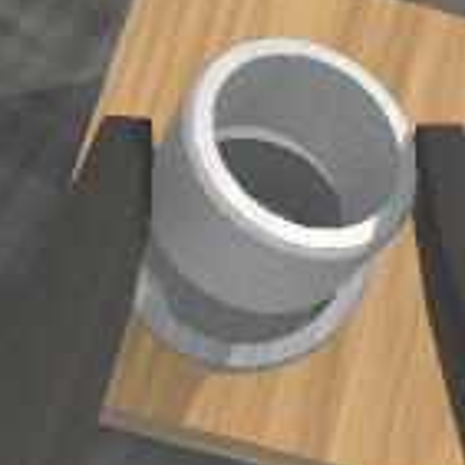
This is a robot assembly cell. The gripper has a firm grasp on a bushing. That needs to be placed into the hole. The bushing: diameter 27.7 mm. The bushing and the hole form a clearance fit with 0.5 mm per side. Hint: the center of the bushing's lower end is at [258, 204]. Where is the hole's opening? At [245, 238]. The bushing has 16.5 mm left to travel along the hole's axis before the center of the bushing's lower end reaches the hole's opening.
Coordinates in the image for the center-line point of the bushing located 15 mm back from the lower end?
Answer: [306, 141]
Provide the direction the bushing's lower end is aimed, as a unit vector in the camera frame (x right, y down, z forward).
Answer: [-0.38, 0.46, 0.80]
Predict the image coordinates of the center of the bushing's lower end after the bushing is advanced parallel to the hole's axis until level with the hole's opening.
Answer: [246, 238]
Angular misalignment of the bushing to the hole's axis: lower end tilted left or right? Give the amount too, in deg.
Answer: left, 14 degrees
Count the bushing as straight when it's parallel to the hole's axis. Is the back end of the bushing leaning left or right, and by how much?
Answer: Right, 14°
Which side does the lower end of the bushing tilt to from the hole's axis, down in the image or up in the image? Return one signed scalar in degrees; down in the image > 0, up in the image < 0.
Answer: 12
